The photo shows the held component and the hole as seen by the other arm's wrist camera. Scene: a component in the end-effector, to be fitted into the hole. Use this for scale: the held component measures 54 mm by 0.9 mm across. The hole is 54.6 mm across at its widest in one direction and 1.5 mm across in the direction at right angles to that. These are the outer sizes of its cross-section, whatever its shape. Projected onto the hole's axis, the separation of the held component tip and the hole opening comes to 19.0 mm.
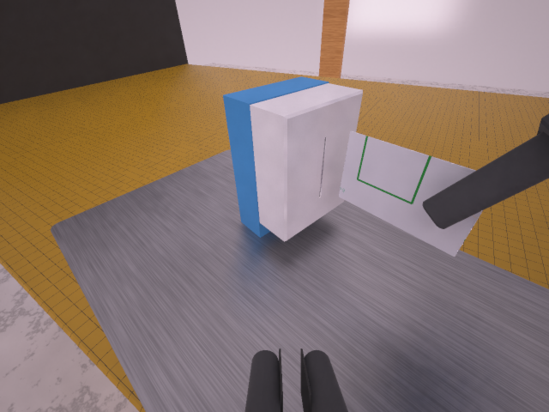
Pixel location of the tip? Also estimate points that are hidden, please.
[344, 166]

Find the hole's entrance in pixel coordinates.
[322, 169]

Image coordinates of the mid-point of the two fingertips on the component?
[436, 214]

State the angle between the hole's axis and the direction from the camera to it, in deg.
58

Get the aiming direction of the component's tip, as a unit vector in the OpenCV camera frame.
[-0.66, -0.45, 0.60]

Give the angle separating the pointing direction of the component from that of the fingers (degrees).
59

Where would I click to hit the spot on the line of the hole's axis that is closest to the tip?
[341, 178]

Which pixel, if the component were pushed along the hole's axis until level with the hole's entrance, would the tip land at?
[324, 158]

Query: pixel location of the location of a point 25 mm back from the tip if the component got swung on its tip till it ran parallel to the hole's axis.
[374, 179]

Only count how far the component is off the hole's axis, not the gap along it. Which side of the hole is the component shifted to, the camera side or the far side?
The camera side, 6 mm.

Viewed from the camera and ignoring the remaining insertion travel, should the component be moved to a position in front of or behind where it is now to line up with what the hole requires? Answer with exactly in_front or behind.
behind

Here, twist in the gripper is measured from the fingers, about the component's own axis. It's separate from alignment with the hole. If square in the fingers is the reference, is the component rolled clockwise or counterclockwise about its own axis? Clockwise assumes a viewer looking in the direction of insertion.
counterclockwise
